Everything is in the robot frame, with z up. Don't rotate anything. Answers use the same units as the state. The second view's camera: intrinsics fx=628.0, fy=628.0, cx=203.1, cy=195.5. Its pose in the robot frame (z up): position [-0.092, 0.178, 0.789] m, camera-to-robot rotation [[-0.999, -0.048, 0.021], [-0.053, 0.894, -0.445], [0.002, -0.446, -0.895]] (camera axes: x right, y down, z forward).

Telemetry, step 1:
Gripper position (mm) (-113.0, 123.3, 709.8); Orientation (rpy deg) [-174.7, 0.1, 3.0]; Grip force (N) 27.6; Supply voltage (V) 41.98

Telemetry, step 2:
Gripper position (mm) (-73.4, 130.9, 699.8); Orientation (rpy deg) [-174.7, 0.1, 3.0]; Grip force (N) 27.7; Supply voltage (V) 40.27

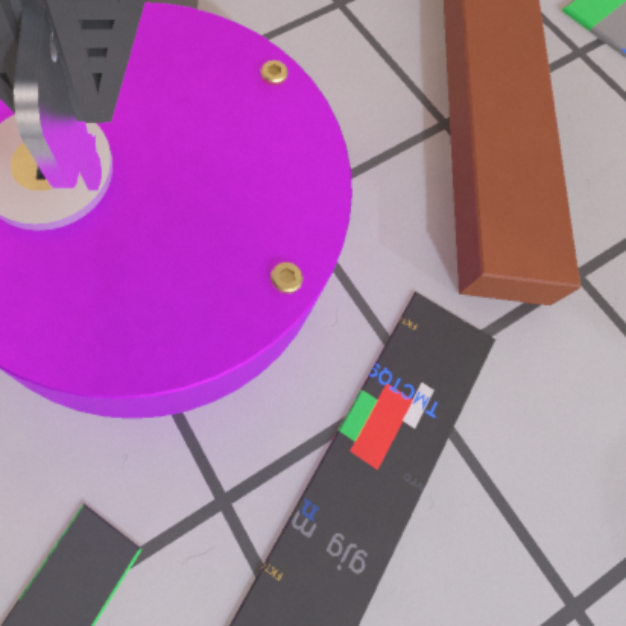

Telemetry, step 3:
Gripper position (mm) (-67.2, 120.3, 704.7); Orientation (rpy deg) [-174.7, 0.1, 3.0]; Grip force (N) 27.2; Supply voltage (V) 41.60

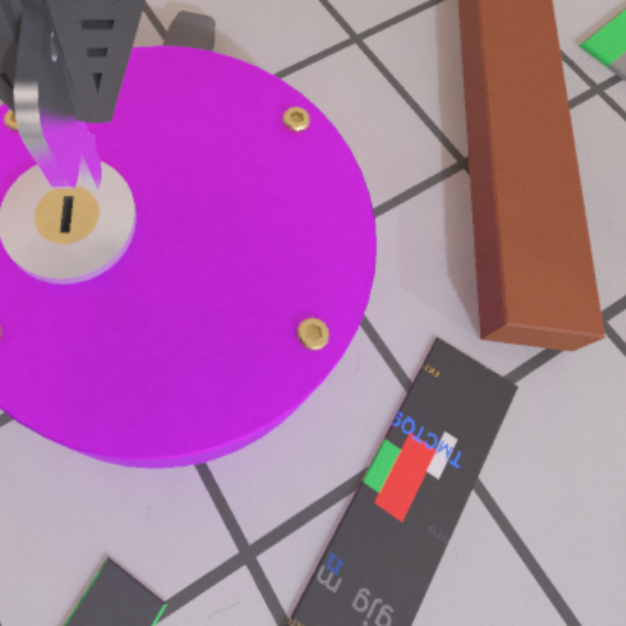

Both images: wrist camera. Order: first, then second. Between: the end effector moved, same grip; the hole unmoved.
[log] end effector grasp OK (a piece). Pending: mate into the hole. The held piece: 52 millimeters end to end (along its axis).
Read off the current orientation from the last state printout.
[-174.7, 0.1, 3.0]
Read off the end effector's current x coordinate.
-67.2 mm
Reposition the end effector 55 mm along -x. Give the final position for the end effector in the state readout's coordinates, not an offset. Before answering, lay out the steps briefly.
Now at (-67.2, 120.3, 704.7)
Move by (-55.0, 0.0, 0.0)
x: -67.2 - 55.0 = -122.2
y: 120.3 + 0.0 = 120.3
z: 704.7 + 0.0 = 704.7
Final answer: (-122.2, 120.3, 704.7)
